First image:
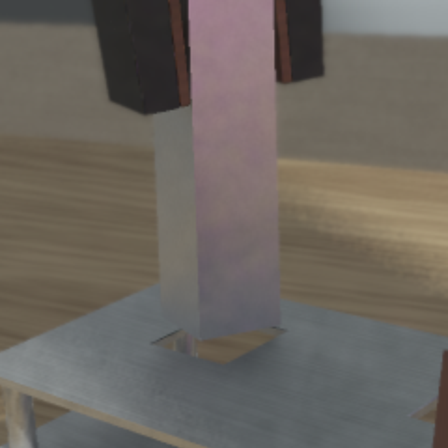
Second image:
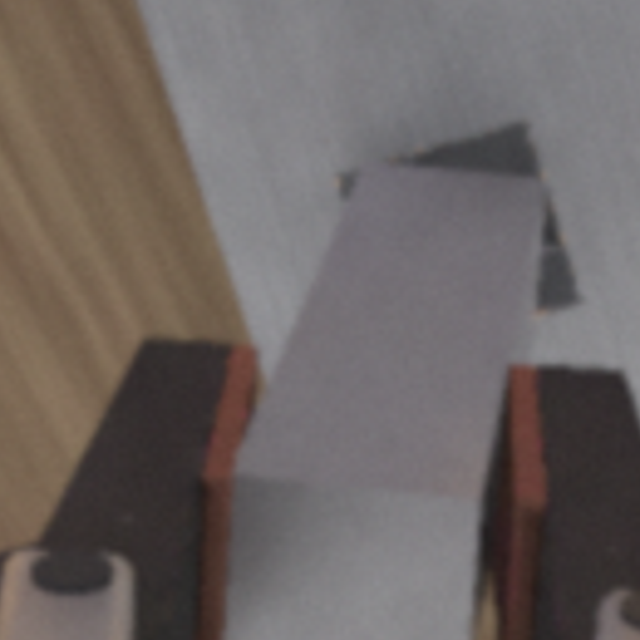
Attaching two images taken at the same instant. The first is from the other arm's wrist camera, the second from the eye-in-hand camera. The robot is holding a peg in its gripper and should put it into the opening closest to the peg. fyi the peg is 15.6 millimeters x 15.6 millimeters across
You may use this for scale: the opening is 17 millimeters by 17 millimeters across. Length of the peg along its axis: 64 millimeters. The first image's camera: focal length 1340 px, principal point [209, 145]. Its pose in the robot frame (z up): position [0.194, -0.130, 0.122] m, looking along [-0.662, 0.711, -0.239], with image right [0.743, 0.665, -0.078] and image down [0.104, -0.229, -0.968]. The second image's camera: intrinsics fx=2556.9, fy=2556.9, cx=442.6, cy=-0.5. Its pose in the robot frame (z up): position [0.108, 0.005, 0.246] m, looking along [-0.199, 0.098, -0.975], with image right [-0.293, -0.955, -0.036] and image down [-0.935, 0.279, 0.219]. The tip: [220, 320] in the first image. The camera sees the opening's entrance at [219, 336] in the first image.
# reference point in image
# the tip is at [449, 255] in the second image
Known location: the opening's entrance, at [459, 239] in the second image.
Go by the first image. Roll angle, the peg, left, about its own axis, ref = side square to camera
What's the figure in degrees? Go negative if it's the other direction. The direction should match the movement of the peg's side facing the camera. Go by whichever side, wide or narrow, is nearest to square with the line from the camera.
-27

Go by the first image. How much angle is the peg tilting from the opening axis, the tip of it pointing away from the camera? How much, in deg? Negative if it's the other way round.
-3

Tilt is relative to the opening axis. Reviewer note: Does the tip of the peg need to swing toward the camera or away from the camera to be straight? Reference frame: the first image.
The tip needs to swing 3° away from the camera.

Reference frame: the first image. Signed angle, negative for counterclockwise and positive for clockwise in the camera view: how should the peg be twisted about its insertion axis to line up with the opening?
-21°

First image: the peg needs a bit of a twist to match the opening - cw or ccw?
ccw

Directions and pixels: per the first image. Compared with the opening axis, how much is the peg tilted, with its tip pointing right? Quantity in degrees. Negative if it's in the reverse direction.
-3

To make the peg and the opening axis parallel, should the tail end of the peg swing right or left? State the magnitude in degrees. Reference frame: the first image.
left, 3°

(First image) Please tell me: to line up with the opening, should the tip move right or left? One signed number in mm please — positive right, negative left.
0

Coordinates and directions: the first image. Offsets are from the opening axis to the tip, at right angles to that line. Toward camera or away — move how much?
1 mm toward the camera.

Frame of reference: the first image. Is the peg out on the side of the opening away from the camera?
Yes
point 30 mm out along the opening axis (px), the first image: [205, 172]
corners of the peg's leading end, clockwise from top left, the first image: [161, 316], [238, 301], [280, 324], [200, 340]
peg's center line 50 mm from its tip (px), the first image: [211, 37]
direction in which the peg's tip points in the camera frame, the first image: [0.03, 0.98, 0.19]
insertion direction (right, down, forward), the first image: [0.08, 0.97, 0.24]
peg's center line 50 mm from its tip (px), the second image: [375, 503]
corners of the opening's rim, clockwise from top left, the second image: [337, 176], [524, 122], [580, 302], [395, 353]
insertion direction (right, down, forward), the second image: [0.04, -0.22, 0.98]
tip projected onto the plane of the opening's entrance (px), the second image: [450, 246]
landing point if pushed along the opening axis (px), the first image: [221, 334]

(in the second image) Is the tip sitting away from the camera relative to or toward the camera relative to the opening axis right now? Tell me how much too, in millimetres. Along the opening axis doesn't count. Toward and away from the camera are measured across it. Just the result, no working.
away, 1 mm
